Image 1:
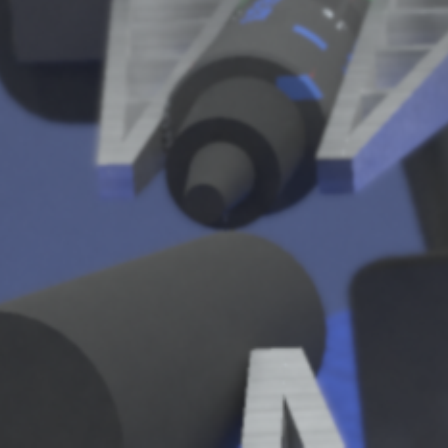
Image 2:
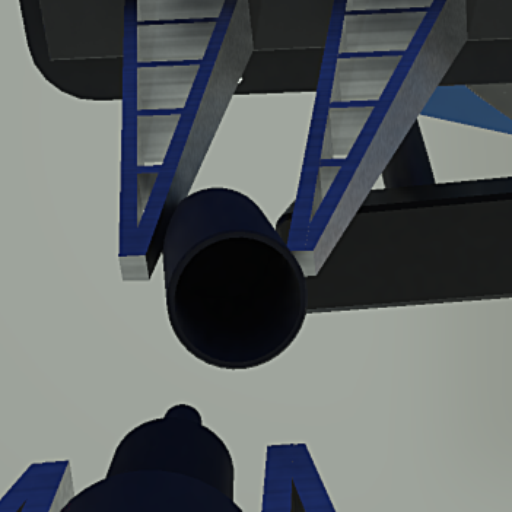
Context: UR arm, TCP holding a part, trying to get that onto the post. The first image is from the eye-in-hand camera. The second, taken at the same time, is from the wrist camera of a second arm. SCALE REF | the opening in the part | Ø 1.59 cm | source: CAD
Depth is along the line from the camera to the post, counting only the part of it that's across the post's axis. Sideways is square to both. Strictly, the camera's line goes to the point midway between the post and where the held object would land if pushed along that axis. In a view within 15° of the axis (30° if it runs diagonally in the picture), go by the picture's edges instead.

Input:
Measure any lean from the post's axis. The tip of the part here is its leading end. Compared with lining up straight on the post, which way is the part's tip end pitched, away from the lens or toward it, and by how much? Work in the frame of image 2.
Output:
Toward the lens, 14°

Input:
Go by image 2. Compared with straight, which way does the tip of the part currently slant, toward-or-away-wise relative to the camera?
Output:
Toward the camera

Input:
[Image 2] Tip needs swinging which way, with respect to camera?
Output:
Away from the camera.

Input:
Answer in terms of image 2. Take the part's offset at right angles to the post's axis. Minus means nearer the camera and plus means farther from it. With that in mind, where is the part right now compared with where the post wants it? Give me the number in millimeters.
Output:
-7.7 mm

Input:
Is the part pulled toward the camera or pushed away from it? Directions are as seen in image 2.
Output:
pulled

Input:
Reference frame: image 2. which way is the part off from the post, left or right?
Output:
right

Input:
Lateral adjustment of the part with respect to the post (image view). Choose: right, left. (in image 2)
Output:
Left

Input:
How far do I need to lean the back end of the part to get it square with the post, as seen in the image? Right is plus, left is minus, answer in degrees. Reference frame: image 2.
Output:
5°
